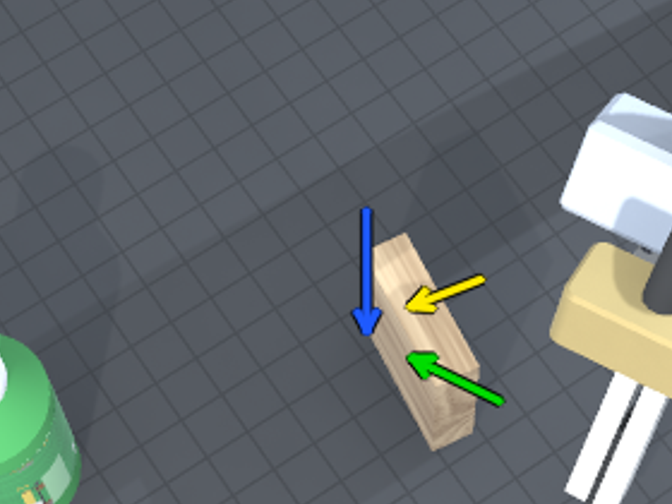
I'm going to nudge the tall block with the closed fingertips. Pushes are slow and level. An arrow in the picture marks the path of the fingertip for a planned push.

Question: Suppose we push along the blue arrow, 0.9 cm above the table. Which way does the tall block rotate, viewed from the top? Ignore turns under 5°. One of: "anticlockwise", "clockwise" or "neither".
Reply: anticlockwise
